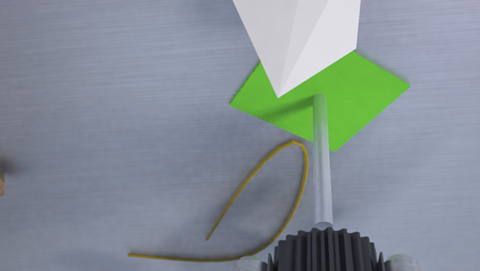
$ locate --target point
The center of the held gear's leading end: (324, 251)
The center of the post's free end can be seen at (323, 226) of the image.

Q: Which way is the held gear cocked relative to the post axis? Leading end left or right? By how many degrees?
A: 0°
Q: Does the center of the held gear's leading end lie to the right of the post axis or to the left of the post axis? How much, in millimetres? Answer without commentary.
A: 0.2 mm right
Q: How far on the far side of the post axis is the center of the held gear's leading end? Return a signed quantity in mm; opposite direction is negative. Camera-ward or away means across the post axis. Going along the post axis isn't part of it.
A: -0.1
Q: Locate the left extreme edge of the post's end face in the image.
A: (314, 226)
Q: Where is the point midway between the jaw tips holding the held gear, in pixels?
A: (325, 266)
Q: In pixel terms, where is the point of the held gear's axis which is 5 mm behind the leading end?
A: (325, 267)
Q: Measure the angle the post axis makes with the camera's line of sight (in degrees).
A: 63
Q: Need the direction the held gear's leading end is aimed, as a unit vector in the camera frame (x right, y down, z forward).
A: [0.00, -0.65, 0.76]
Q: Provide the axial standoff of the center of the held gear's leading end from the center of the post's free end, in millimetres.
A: 8.6
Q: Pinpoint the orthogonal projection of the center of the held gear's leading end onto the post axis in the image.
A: (324, 251)
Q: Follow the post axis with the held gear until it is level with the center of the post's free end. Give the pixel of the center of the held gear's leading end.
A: (323, 226)
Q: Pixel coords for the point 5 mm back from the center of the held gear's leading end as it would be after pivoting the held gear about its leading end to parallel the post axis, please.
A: (325, 267)
